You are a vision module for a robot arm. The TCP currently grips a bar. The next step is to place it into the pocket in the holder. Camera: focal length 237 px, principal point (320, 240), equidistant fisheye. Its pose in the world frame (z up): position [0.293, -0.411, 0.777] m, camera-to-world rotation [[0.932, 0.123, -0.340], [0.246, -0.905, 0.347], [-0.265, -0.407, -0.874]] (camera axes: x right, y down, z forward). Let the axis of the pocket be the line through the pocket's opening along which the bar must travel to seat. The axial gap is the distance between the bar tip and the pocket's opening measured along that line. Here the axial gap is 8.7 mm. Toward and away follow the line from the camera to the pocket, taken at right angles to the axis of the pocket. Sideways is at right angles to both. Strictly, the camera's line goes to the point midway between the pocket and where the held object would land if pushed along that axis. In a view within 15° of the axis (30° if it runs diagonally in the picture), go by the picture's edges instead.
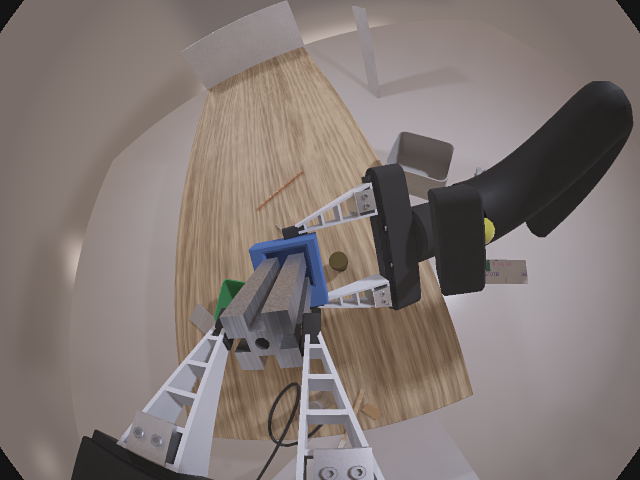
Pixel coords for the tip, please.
(287, 275)

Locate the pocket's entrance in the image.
(289, 270)

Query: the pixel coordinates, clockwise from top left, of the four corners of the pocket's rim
(264, 254), (305, 246), (313, 285), (274, 291)

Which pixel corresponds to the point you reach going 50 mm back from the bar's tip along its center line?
(275, 308)

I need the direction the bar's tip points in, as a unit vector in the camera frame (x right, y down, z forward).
[0.01, -0.22, 0.98]

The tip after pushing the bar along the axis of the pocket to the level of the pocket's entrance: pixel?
(289, 271)

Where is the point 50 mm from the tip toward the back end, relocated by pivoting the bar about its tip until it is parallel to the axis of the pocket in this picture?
(275, 308)

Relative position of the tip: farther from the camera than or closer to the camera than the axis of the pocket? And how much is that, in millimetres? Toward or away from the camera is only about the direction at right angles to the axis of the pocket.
Farther, 0.7 mm

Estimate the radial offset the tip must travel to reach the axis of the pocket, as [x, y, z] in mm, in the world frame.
[-0.1, 0.6, 0.5]

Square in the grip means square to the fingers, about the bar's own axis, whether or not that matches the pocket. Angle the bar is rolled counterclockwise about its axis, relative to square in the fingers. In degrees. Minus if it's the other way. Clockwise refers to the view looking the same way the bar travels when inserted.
+11

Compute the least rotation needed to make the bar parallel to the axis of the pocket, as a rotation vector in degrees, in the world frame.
[0, 0, 0]
